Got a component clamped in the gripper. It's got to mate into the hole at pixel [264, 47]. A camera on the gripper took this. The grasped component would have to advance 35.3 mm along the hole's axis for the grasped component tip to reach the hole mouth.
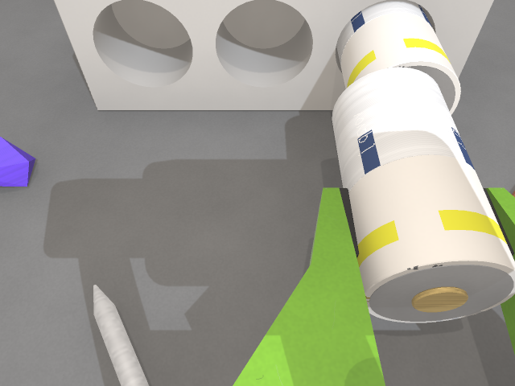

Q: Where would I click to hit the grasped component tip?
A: x=385, y=111

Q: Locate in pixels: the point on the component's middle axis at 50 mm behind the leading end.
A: x=425, y=252

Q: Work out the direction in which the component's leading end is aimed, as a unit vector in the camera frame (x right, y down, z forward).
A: [0.00, -0.79, 0.62]

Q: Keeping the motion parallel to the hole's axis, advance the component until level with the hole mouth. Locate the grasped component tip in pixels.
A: x=366, y=48

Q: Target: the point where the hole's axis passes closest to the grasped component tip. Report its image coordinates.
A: x=265, y=110

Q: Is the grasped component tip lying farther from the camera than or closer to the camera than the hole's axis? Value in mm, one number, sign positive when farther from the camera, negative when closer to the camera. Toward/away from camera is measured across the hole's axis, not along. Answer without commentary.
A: 9.4

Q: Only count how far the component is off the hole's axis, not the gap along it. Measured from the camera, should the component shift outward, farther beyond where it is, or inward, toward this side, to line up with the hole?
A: Inward

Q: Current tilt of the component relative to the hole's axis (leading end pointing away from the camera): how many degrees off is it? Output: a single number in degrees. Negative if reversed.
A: -0.6
